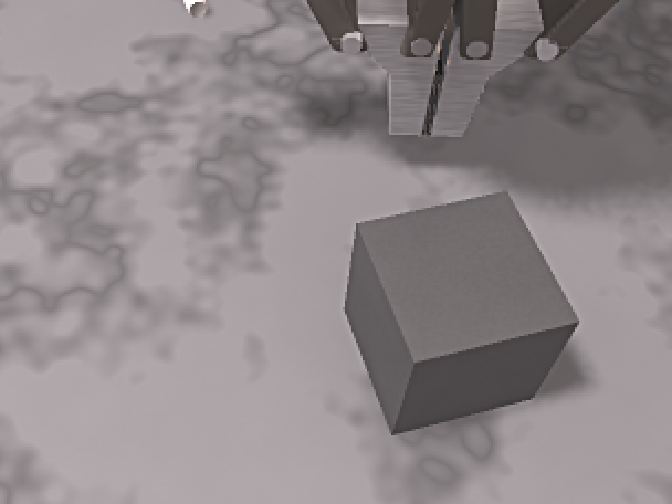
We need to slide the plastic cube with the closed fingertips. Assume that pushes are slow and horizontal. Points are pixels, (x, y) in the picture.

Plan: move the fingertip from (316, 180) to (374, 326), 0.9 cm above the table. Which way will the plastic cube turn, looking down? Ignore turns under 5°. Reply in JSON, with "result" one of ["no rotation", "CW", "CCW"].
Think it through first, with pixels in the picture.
In the picture, it goes mostly down.
The center of mass is at (448, 315). Projected to the push's height, it's at (442, 331).
The push's line passes left of the center of mass.
Pushing down, left of the center of mass, turns it counterclockwise.
Answer: {"result": "CCW"}
